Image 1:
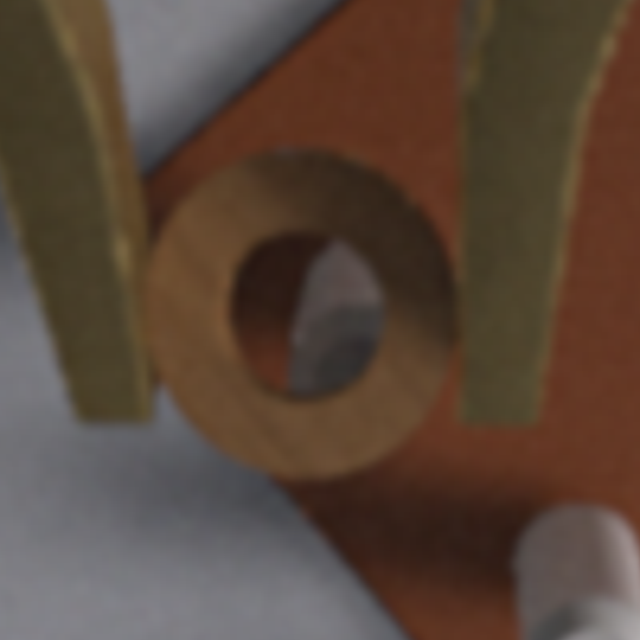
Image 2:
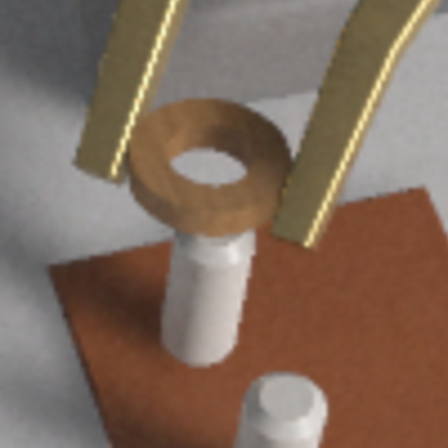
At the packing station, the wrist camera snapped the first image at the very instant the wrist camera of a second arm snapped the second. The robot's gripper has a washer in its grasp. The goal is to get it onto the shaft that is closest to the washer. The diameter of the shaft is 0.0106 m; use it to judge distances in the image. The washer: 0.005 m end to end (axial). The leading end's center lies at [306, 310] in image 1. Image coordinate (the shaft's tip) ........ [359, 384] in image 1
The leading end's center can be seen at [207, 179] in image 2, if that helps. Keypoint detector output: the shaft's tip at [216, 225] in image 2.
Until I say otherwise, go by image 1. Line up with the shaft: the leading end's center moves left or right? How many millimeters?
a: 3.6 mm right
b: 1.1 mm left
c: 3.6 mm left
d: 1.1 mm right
a
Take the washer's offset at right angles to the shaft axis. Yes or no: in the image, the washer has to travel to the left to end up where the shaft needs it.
No
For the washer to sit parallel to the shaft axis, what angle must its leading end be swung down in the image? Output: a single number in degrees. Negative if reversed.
-7
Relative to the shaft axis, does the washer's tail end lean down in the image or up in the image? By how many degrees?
Up, 7 degrees
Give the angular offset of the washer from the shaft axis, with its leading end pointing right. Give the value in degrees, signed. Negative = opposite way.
2
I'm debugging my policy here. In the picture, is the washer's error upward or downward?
Upward
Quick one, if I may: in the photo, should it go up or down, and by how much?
Down, 5.6 mm
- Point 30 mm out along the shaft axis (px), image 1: [344, 516]
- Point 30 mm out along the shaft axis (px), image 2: [243, 75]
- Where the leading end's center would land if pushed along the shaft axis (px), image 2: [205, 186]
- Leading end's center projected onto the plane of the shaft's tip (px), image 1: [307, 305]
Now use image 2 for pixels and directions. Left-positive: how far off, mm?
2.3 mm
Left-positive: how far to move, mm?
-2.3 mm
